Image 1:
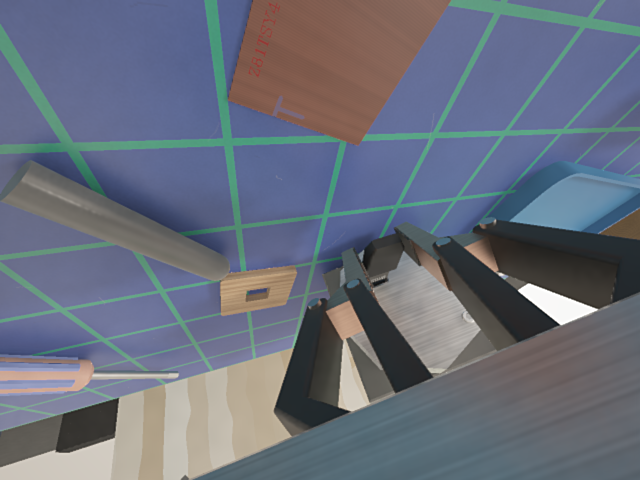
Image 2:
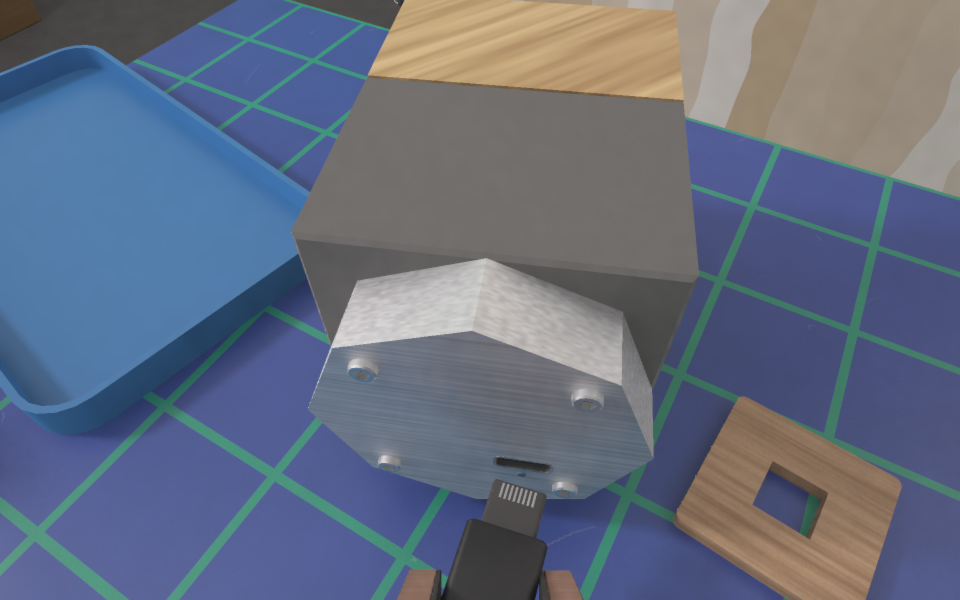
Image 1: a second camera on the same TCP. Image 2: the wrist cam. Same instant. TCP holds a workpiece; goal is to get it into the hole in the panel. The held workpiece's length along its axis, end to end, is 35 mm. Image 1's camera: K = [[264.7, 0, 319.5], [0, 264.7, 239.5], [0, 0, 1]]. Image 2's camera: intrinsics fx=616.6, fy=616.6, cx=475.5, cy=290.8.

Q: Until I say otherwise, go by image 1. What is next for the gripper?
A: Swing the workpiece's tail end 8 degrees left and 3 degrees toward the camera, pivoting on its leading end. Then guide it straight in.
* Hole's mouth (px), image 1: [376, 282]
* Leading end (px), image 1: [376, 277]
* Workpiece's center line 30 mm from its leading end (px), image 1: [384, 247]
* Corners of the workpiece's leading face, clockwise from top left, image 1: [364, 277], [384, 271], [388, 277], [367, 284]
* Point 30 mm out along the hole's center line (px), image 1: [375, 256]
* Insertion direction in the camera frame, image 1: [0.19, 0.53, 0.83]
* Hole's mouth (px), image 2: [522, 464]
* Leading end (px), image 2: [520, 489]
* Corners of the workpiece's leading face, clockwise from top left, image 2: [494, 477], [547, 493], [546, 500], [494, 484]
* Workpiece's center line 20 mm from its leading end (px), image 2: [494, 577]
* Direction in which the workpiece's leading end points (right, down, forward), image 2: [0.31, -0.73, 0.61]
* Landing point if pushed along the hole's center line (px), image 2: [523, 464]
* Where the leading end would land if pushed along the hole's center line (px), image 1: [376, 282]
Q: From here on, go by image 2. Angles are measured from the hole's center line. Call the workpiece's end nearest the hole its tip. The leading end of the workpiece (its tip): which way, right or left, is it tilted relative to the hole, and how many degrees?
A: Right, 9°
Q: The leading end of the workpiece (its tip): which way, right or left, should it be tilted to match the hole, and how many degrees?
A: Left, 9°
